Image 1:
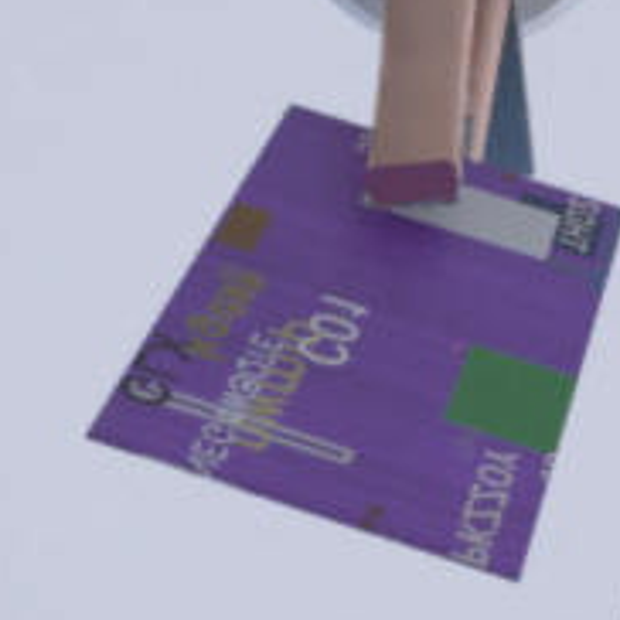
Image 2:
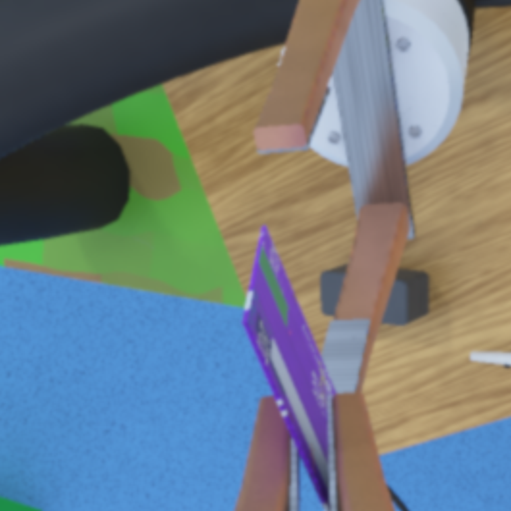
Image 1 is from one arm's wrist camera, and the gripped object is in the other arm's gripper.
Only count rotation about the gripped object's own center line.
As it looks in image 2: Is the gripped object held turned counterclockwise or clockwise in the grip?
Counterclockwise

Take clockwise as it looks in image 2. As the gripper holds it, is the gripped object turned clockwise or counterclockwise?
Counterclockwise
